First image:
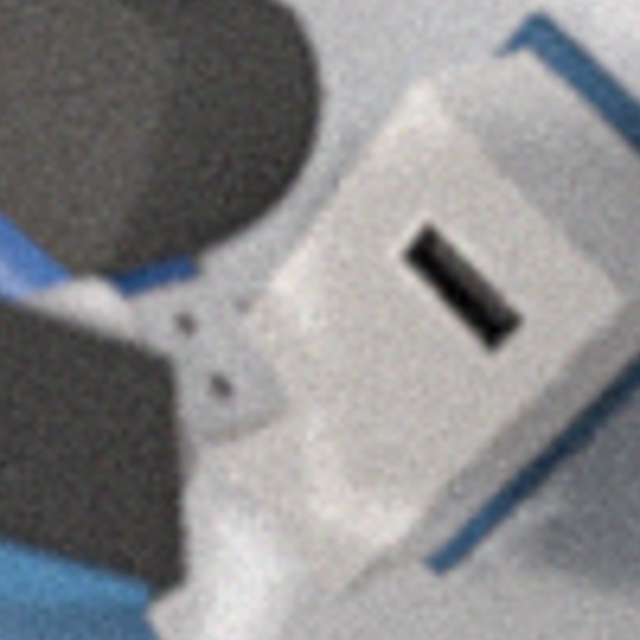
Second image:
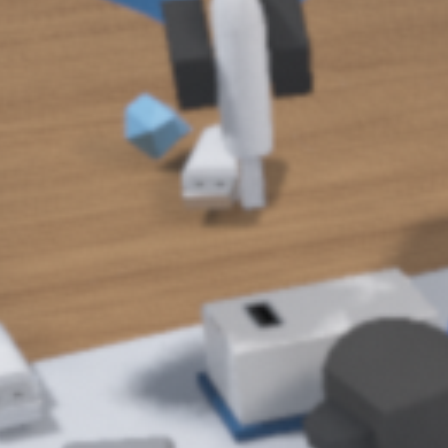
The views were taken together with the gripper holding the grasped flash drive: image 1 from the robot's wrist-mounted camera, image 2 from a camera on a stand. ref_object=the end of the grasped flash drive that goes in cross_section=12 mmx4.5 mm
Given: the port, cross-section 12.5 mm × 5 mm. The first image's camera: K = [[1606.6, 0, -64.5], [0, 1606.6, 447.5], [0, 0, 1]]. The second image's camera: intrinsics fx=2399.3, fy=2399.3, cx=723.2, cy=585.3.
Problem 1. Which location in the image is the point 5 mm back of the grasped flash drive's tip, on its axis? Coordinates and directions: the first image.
(193, 368)

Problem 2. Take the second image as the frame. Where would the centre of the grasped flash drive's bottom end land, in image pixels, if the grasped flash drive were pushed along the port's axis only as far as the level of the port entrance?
(263, 318)

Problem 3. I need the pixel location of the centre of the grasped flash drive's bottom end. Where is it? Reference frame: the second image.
(251, 196)

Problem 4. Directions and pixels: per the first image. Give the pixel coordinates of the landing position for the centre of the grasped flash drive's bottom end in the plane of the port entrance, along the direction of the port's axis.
(451, 272)

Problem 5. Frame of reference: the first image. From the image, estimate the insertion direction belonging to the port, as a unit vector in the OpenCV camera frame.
[0.76, -0.28, 0.59]

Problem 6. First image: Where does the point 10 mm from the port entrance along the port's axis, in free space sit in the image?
(391, 314)

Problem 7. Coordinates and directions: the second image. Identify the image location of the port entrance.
(263, 315)

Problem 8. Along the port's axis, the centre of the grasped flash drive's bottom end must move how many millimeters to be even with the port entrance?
28.3 mm

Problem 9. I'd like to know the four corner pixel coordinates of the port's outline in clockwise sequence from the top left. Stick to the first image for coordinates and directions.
(428, 216), (527, 320), (492, 358), (397, 256)

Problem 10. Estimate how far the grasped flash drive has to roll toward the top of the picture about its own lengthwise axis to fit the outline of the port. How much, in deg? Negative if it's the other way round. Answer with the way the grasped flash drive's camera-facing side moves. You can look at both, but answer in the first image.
11

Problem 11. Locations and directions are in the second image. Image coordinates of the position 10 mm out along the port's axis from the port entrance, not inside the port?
(258, 273)

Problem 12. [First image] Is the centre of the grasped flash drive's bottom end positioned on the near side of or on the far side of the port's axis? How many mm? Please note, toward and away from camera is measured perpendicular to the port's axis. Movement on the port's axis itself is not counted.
0.3 mm to the far side

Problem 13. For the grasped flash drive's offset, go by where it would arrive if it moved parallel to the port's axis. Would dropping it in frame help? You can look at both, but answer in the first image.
Yes

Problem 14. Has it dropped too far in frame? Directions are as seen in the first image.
No

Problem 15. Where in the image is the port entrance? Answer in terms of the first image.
(460, 287)

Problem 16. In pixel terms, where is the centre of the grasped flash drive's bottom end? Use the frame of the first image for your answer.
(238, 352)
